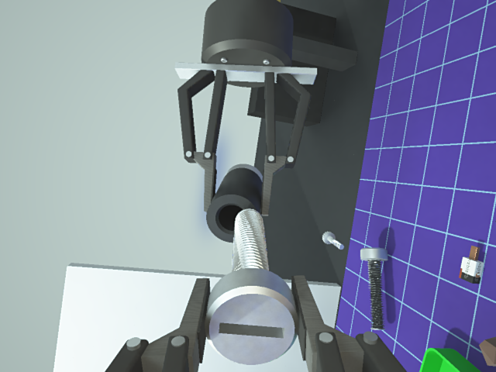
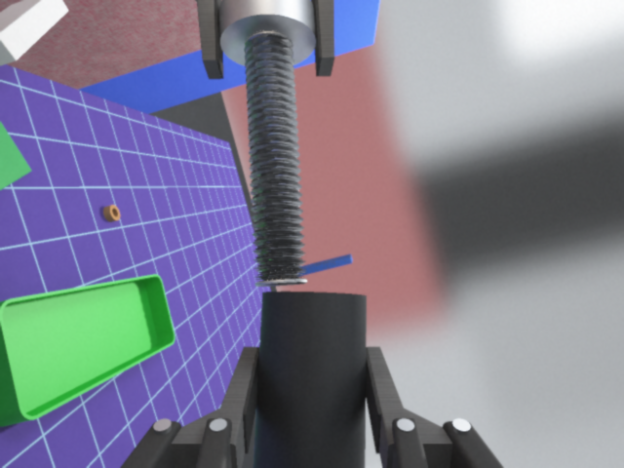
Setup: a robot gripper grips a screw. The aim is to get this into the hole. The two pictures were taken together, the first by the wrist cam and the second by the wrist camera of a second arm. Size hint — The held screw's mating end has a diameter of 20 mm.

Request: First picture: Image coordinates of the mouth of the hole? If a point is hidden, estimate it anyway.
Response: (232, 219)
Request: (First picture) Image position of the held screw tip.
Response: (249, 221)
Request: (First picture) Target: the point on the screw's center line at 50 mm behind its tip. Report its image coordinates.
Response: (249, 255)
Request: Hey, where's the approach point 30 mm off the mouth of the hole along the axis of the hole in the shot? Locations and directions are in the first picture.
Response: (226, 238)
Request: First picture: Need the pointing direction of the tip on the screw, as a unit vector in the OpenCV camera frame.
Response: [-0.01, -0.29, 0.96]
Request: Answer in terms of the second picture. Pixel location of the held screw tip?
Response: (281, 285)
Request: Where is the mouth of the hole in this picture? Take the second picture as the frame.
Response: (314, 294)
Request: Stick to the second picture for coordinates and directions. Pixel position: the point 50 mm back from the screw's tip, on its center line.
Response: (274, 154)
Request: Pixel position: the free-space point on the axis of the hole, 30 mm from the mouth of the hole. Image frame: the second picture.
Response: (316, 215)
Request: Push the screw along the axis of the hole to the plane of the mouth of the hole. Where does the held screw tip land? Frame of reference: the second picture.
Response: (280, 293)
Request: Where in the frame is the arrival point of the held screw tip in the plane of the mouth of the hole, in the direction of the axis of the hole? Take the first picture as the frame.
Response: (249, 219)
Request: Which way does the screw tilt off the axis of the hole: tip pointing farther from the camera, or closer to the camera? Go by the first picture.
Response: farther
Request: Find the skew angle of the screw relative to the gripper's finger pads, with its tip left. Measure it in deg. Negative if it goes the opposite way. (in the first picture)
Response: 0
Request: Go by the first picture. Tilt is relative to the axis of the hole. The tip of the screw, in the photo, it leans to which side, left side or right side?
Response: left
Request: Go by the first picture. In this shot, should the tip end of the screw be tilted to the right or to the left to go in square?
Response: It should be tilted to the right.
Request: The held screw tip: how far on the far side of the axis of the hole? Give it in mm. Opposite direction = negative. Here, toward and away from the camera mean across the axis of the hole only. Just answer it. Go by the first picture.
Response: -3.3
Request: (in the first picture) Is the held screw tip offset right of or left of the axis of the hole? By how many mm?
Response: right, 12.0 mm
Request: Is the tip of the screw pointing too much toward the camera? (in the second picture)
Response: No
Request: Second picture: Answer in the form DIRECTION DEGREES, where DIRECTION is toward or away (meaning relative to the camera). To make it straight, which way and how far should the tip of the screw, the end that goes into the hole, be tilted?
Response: toward 2
